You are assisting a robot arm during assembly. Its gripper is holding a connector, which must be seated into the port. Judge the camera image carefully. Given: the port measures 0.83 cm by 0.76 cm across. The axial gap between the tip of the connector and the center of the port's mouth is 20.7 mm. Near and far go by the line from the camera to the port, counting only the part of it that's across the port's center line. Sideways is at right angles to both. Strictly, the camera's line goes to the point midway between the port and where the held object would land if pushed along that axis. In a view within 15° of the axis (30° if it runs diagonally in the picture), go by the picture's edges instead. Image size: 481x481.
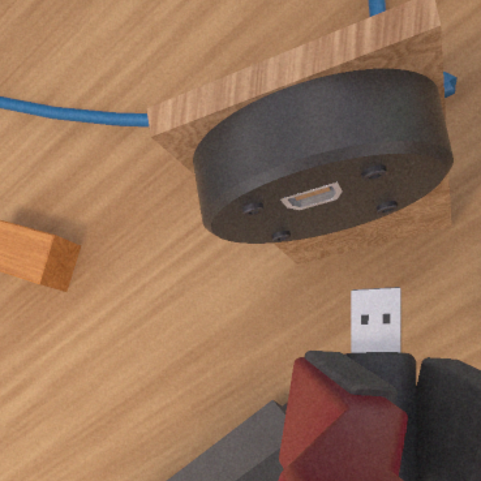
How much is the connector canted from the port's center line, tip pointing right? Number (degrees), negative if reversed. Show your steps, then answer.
Tip at (377, 292)
10 mm back along its center line: (377, 345)
If it were straight, that would be at (388, 345)
The difference has a component of 10.7 px left
At about 6.04 px/mm, that's 10.7 / 6.04 = 1.8 mm
Its rear end leans asin(1.8 / 10) = 10° that way, so its tip points right
Answer: 10

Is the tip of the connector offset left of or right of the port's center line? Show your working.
Tip at (377, 292), port at (313, 198)
Gap along the axis ≈ 20.7 mm
Pushed straight in, it lands at (356, 186)
Its miss has a component of 45.1 px right
Scale that way ≈ 5.72 px/mm
Offset = 45.1 / 5.72 = 7.9 mm
Answer: Right

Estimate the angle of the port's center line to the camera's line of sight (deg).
72

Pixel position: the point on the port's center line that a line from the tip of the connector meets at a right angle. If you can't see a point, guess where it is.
(332, 301)

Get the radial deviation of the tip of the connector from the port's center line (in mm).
7.9
